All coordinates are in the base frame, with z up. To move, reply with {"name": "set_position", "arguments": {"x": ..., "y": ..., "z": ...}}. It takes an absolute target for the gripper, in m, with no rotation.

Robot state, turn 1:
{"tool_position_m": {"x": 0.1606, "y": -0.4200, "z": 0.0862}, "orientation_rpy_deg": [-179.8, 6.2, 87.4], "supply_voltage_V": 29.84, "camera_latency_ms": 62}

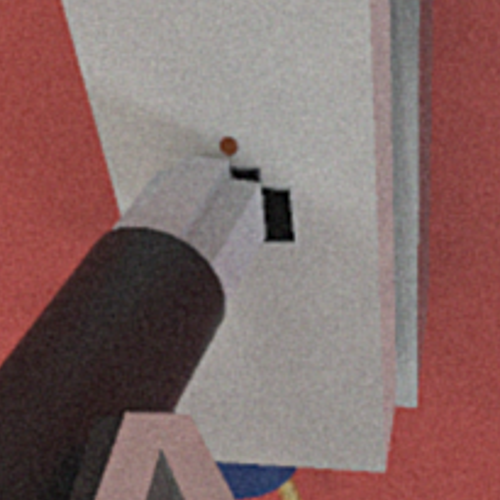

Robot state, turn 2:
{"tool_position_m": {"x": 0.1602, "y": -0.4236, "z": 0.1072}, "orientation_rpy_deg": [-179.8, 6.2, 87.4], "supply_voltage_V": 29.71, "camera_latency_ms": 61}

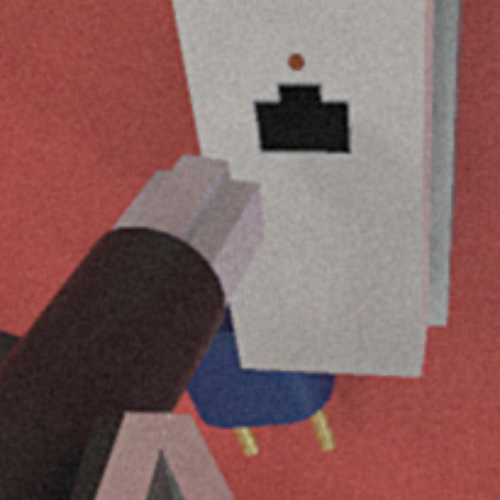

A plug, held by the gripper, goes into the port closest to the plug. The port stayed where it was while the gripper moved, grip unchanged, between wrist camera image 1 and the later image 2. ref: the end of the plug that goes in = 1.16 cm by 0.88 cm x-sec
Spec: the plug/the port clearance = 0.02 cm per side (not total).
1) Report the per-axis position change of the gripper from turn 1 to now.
{"x": -0.0004, "y": -0.0036, "z": 0.0210}
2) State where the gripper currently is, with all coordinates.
{"x": 0.1602, "y": -0.4236, "z": 0.1072}
